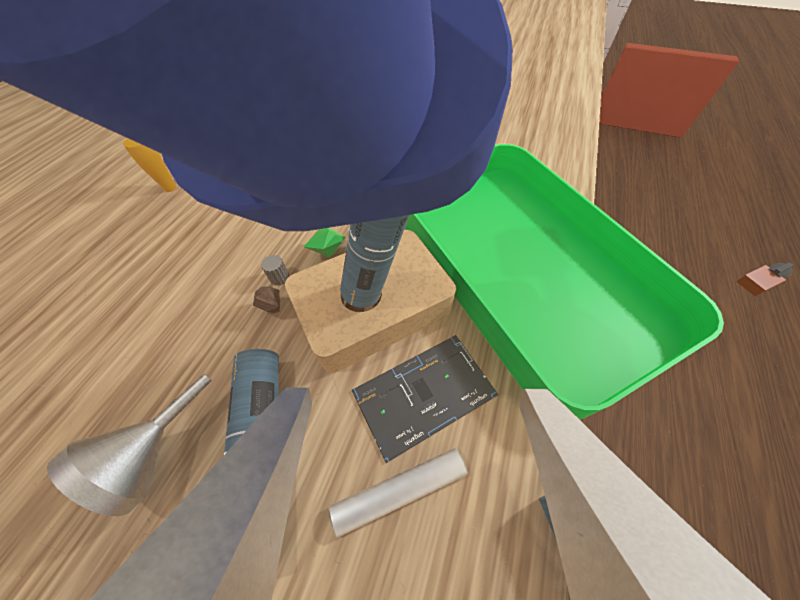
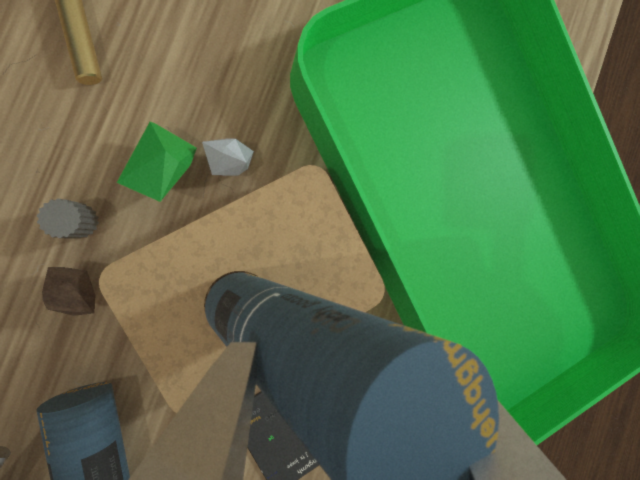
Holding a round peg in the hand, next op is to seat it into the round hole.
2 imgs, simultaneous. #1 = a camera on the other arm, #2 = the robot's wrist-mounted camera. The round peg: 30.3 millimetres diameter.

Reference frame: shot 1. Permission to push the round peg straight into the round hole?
No. Tilt the round peg's back end 14° left and 4° away from the camera, pivoting on its tip. Then push it straight in.
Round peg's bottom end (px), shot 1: (360, 289)
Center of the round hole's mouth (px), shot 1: (361, 294)
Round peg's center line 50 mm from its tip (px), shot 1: (372, 246)
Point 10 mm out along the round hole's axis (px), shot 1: (359, 286)
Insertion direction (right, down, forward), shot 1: [0.01, 0.54, 0.84]
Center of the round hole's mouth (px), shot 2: (238, 304)
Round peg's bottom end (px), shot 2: (239, 305)
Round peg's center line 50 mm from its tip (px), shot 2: (275, 330)
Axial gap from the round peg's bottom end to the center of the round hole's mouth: 5.7 mm
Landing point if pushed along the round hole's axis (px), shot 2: (239, 303)
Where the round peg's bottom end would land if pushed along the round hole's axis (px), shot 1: (361, 294)
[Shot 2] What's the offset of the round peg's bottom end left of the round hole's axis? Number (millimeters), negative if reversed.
-0.3
